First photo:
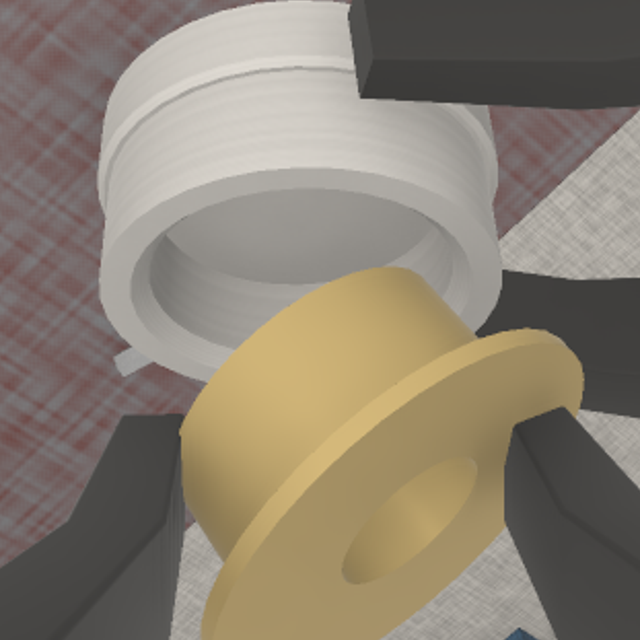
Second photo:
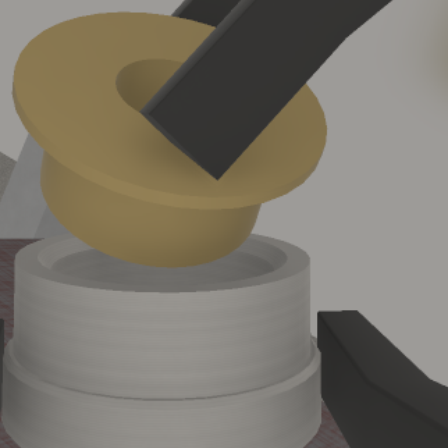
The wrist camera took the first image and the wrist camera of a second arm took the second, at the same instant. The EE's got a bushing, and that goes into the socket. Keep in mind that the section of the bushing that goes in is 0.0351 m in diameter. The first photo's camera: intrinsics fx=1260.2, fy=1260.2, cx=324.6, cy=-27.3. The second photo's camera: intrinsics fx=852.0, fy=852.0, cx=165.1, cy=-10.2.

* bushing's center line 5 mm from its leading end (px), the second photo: (156, 160)

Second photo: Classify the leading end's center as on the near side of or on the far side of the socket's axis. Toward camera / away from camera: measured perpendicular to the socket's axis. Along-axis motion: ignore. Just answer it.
near side

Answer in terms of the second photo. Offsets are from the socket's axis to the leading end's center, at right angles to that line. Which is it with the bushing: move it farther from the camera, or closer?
Move it farther from the camera, 1.1 mm.
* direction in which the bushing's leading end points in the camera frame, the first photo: [-0.57, -0.52, 0.63]

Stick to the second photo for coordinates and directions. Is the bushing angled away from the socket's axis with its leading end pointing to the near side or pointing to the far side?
far side

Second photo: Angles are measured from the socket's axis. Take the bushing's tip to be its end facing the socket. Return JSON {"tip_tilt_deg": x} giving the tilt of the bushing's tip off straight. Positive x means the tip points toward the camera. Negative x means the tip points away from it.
{"tip_tilt_deg": -31}
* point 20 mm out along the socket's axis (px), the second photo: (163, 127)
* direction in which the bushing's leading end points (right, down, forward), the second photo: [-0.19, 0.88, 0.43]
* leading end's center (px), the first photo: (309, 389)
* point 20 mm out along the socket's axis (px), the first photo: (306, 459)
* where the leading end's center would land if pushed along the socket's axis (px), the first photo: (307, 303)
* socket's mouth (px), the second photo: (162, 253)

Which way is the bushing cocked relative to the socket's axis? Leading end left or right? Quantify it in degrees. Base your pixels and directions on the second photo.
11° left

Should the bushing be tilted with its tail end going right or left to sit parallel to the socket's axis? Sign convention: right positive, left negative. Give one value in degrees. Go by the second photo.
-11
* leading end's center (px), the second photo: (150, 185)
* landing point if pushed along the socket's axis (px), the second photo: (149, 255)
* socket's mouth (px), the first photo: (302, 292)

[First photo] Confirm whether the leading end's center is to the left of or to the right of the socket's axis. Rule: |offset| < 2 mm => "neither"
neither

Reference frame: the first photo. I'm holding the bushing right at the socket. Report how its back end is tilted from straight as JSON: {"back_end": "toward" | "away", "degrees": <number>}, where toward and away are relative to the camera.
{"back_end": "toward", "degrees": 3}

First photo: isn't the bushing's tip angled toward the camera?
no
